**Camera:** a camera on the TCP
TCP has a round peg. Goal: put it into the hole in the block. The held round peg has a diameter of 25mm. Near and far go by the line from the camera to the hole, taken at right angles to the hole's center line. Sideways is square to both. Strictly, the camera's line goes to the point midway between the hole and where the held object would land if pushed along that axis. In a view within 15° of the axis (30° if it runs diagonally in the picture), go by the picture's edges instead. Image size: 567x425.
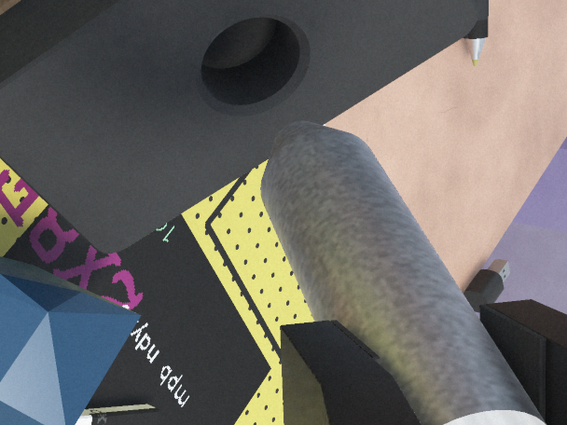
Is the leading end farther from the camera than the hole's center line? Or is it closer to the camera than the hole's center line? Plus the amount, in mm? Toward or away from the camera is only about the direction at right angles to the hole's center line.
1.1 mm farther

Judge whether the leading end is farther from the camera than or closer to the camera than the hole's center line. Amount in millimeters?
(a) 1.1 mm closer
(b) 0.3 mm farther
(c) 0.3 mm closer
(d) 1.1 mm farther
d

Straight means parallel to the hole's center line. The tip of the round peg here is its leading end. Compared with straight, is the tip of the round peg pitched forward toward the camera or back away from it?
The tip is pitched back away from the camera.

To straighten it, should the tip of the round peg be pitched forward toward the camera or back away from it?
The tip should be pitched forward toward the camera.

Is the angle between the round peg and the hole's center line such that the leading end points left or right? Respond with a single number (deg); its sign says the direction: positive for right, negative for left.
1

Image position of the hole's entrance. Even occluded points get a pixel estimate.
(253,67)

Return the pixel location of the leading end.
(298,142)

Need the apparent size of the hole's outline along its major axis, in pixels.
105

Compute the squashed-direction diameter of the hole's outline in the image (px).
80

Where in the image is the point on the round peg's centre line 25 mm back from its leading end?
(333,208)

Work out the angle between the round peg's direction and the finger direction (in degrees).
26

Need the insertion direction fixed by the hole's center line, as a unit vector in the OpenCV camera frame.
[-0.22, -0.64, 0.74]

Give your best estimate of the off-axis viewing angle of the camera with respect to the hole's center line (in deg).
38

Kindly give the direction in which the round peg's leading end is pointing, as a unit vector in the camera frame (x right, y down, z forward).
[-0.15, -0.57, 0.81]

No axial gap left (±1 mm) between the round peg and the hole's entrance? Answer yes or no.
no

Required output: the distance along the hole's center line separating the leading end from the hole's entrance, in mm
30.0

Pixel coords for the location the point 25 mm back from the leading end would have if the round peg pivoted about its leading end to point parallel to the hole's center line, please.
(340,216)

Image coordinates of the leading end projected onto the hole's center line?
(294,140)

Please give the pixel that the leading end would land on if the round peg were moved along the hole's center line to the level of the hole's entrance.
(256,69)

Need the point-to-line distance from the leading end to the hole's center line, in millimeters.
1.2
